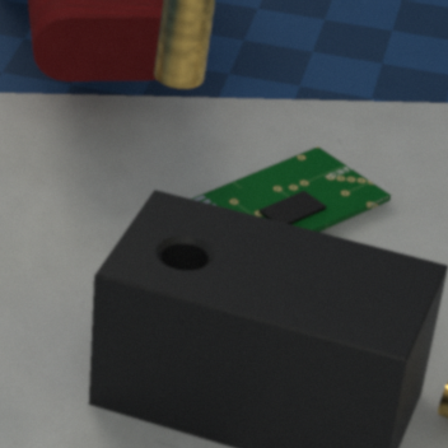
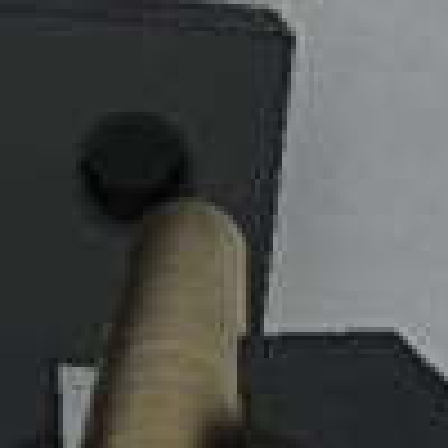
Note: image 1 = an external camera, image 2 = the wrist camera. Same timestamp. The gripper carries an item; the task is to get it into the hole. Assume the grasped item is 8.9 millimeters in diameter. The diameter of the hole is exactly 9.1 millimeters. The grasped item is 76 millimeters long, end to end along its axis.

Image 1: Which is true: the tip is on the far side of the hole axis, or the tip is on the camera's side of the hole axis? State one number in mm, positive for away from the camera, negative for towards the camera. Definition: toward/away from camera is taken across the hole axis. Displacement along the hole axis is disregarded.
+1.6

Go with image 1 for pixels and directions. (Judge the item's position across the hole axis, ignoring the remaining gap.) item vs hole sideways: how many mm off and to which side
3.7 mm, left

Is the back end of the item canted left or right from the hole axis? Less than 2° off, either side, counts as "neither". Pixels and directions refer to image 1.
right

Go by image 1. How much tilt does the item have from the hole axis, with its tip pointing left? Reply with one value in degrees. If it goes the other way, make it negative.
+3
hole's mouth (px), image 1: (185, 253)
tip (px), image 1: (179, 75)
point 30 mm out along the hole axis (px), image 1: (196, 117)
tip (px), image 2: (187, 257)
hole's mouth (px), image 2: (132, 174)
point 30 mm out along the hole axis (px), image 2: (133, 230)
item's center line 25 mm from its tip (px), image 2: (177, 334)
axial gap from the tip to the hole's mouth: 37.3 mm
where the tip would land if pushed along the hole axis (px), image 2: (176, 183)
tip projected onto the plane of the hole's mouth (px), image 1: (166, 246)

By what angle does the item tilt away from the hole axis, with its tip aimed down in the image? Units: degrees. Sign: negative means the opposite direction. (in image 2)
-1

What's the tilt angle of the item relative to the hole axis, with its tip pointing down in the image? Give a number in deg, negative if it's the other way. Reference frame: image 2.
-1
